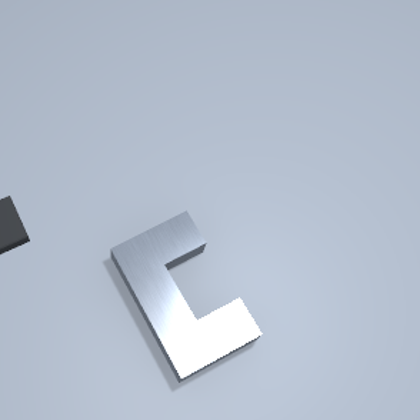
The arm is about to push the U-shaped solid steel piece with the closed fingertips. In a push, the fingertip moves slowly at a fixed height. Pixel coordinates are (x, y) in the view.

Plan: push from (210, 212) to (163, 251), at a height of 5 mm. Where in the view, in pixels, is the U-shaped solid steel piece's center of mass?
(177, 297)

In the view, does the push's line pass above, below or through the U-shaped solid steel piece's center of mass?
Above it

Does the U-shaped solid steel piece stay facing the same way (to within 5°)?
No.
